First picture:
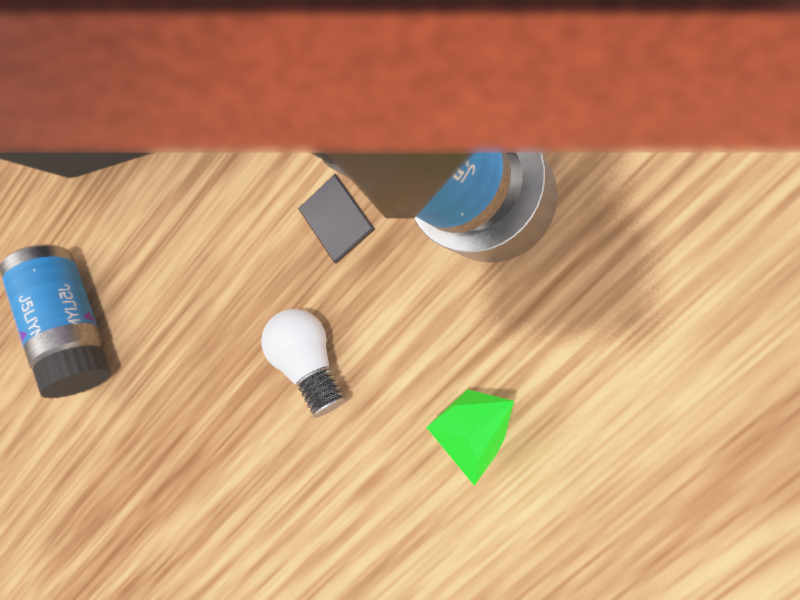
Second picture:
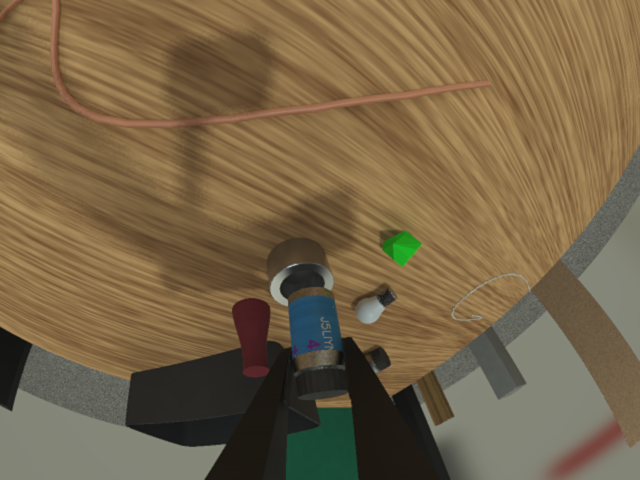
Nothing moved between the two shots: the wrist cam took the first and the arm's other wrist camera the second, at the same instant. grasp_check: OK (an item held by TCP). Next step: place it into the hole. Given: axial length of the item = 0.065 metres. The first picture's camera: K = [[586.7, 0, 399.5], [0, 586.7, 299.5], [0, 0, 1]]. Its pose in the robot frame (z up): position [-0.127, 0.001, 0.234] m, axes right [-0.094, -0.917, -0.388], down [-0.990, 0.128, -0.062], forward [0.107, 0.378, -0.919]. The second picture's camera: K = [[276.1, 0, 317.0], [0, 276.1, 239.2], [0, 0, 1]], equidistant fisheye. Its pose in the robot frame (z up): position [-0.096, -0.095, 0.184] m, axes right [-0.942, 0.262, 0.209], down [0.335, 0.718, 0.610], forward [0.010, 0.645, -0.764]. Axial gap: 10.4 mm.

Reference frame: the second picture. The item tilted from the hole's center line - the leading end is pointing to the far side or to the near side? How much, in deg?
near side, 9°
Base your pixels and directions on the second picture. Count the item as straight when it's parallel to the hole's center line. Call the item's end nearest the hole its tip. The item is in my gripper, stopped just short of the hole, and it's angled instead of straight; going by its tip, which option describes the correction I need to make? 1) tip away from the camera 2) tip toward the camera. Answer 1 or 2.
1
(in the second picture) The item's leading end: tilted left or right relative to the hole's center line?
right
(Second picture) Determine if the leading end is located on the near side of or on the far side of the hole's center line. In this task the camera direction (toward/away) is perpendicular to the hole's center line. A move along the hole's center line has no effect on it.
near side
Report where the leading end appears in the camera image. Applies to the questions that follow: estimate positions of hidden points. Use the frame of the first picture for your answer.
(464, 185)
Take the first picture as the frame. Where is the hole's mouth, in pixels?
(472, 181)
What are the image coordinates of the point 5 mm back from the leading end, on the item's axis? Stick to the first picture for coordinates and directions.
(457, 179)
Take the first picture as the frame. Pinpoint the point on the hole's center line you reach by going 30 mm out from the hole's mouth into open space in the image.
(441, 153)
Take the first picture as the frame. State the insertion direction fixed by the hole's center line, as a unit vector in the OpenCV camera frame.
[0.39, 0.06, 0.92]
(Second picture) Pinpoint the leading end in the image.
(310, 296)
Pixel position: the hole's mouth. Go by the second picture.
(302, 287)
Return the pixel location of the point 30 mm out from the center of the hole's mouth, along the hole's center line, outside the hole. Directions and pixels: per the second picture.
(310, 322)
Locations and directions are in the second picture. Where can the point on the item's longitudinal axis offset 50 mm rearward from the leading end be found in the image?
(320, 370)
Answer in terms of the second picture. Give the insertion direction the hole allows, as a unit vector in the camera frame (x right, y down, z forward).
[-0.21, -0.61, 0.76]
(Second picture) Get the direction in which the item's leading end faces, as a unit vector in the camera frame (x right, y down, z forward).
[-0.12, -0.75, 0.65]
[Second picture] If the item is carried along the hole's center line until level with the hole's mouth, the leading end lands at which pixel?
(307, 284)
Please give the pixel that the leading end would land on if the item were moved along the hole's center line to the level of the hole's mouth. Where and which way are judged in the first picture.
(474, 193)
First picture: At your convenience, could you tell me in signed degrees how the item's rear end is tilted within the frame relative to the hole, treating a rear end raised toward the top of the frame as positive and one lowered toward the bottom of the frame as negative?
+6°
